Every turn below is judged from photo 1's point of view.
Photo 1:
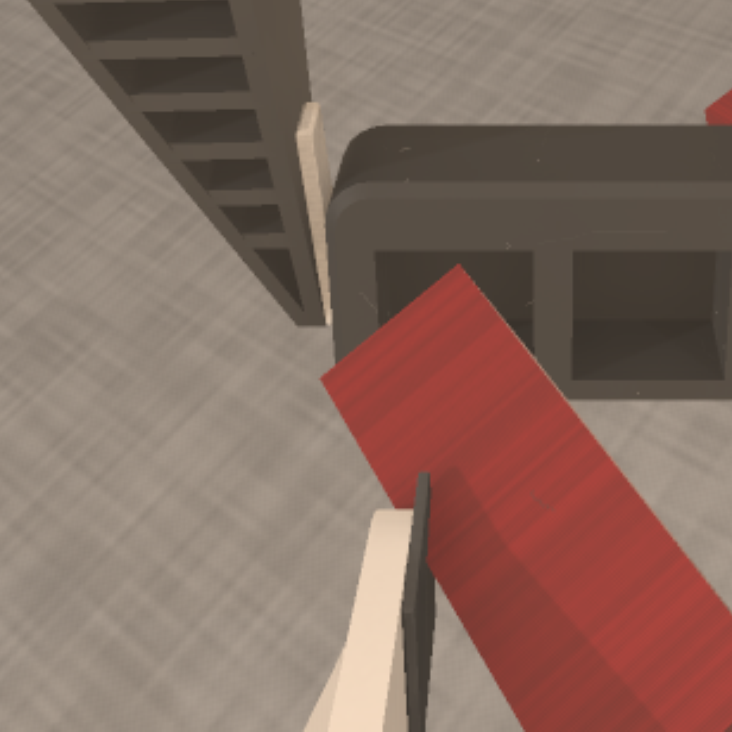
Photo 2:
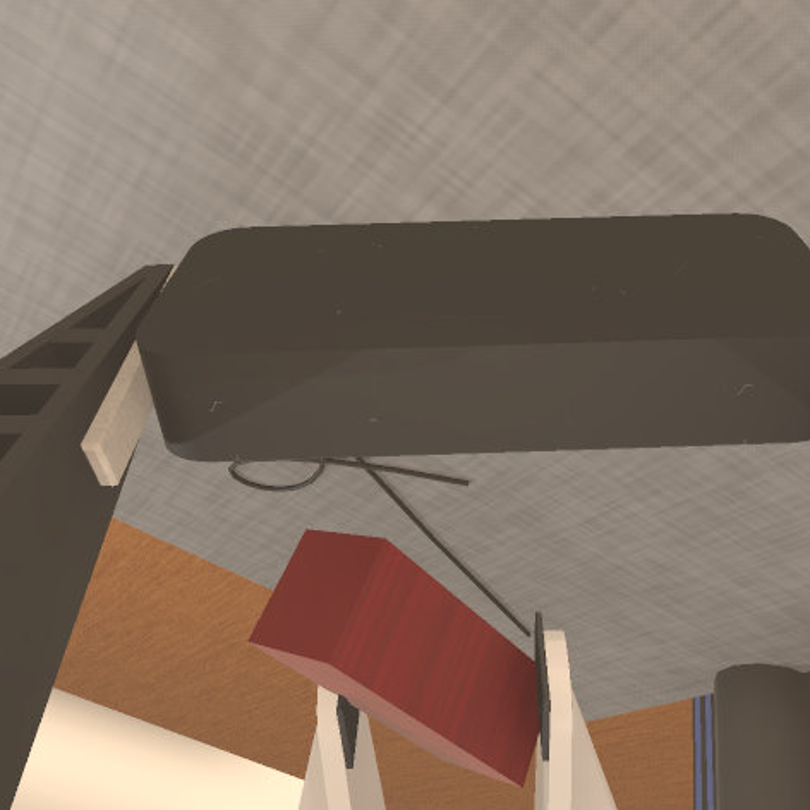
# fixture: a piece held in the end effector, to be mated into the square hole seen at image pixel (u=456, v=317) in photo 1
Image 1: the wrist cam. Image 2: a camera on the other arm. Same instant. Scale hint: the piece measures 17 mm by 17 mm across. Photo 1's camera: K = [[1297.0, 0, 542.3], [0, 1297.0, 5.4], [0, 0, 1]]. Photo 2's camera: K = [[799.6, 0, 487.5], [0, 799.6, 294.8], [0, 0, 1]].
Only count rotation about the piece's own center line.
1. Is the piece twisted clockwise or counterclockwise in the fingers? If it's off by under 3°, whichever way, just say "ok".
counterclockwise
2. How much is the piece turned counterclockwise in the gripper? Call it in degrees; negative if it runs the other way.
26
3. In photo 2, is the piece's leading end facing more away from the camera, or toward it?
toward
